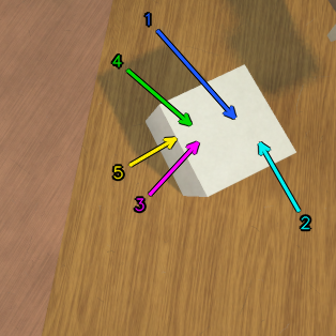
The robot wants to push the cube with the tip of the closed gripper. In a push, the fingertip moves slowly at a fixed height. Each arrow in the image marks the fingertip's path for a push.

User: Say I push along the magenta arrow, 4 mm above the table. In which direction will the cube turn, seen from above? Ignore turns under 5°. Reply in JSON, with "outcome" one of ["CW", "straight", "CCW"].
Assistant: {"outcome": "straight"}
